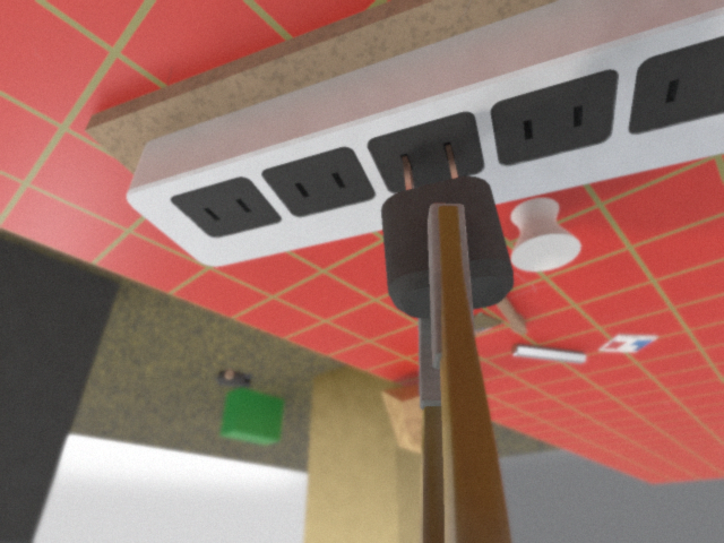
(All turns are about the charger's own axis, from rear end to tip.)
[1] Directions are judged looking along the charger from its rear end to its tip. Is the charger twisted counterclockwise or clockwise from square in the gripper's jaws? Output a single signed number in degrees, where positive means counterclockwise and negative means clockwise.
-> 16
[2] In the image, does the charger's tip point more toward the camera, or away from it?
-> away
